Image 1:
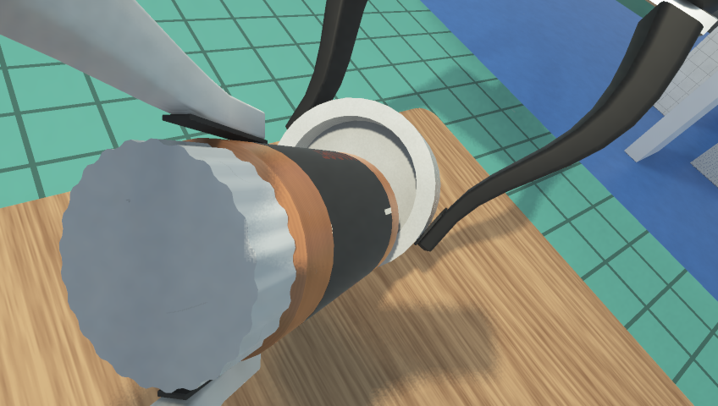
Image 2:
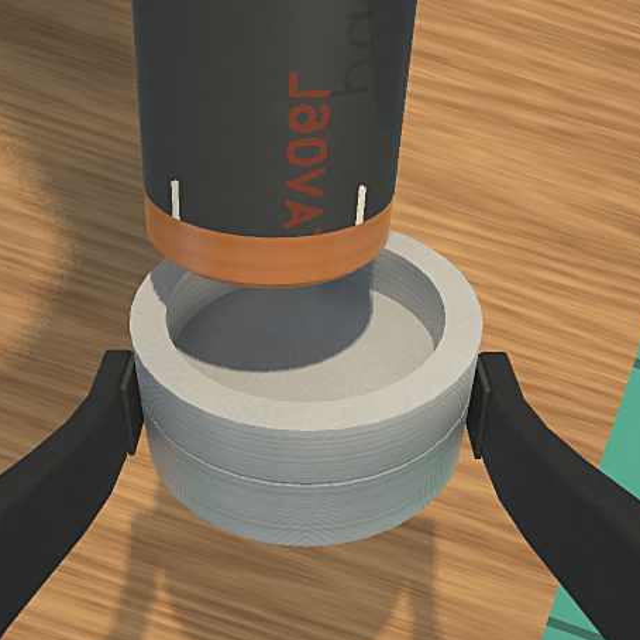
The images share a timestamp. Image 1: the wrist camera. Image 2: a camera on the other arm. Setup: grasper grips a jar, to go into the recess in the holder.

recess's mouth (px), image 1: [347, 185]
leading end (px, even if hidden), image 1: [338, 216]
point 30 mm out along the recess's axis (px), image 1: [320, 184]
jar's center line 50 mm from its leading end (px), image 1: [259, 237]
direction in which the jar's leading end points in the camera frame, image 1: [0.34, -0.07, 0.94]
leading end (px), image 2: [267, 233]
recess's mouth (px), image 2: [304, 307]
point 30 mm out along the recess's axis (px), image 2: [306, 164]
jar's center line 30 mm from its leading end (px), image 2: [272, 73]
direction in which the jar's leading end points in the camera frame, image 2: [-0.02, 0.81, 0.59]
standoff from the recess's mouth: 11.1 mm
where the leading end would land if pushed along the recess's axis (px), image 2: [268, 280]
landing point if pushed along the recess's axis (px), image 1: [347, 214]
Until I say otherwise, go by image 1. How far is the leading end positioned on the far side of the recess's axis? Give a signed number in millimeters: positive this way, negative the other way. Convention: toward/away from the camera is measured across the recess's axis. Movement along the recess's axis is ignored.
1.0
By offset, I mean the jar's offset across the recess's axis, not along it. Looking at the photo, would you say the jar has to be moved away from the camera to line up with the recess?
No
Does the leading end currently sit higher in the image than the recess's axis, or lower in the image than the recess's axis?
lower
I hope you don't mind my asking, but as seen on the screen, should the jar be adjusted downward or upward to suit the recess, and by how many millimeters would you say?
Upward, 11.3 mm
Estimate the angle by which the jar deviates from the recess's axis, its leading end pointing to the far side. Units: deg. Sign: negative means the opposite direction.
-5
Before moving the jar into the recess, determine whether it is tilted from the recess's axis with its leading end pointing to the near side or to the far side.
near side
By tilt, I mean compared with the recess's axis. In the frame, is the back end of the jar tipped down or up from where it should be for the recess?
down
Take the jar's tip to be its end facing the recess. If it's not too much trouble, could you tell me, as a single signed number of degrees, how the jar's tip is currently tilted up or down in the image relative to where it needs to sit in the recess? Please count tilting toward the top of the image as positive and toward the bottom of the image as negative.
+2°
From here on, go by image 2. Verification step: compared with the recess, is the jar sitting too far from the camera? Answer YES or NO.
YES
